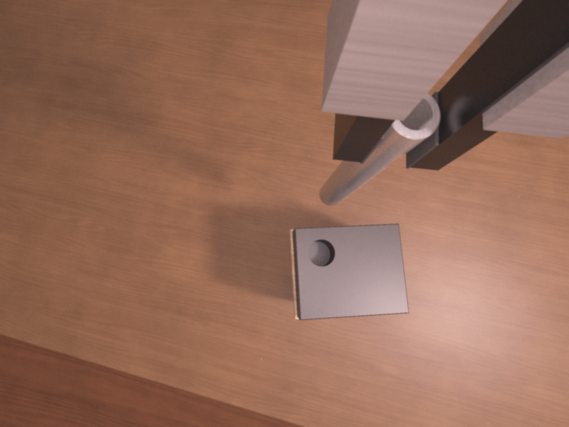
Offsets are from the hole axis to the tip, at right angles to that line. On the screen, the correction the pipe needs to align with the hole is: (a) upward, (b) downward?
(b) downward
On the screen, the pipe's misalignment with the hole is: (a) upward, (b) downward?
(a) upward
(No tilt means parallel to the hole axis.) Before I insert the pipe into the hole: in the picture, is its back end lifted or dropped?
Dropped
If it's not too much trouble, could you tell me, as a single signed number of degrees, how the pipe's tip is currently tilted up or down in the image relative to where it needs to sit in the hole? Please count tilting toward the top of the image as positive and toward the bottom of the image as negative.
+2°
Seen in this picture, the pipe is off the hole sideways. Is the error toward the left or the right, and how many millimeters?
Toward the right, 3.1 mm
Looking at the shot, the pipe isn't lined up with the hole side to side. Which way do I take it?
Left
